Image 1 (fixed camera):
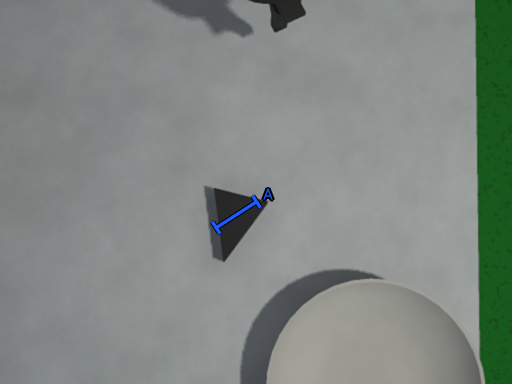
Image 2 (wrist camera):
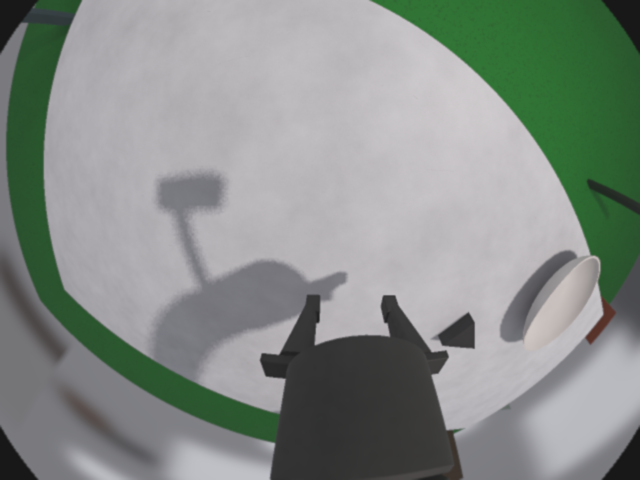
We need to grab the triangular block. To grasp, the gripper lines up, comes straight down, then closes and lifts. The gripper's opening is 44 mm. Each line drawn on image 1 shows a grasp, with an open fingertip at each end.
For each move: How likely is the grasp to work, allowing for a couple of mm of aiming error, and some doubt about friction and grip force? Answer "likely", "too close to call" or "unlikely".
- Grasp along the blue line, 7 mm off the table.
unlikely
